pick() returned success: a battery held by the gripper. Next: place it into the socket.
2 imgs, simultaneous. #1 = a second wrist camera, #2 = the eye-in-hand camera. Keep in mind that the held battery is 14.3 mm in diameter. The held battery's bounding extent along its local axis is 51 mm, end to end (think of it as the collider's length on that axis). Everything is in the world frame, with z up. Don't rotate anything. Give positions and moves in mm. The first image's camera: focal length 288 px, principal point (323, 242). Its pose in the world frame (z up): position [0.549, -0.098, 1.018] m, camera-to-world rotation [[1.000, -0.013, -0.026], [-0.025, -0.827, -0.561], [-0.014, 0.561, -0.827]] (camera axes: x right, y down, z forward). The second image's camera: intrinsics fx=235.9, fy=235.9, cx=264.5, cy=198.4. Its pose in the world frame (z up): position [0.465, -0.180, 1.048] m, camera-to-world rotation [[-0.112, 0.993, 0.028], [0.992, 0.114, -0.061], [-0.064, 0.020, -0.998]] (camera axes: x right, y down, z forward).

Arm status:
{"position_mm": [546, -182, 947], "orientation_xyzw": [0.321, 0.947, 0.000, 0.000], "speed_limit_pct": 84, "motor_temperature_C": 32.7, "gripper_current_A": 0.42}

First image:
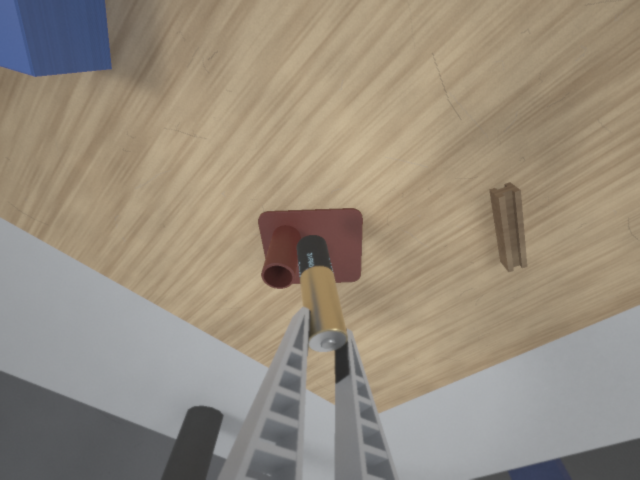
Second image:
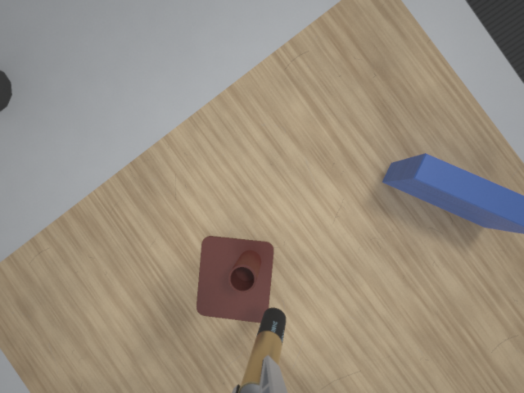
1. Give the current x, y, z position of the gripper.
[546, -182, 947]
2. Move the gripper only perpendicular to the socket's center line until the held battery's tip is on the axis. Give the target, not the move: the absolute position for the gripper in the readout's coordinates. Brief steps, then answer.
Now at [546, -182, 947]
Move by [-19, -23, 0]
x: 546 - 19 = 527
y: -182 - 23 = -205
z: 947 + 0 = 947
Answer: [527, -205, 947]
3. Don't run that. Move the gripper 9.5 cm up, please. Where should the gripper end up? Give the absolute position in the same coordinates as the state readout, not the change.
[546, -182, 1042]
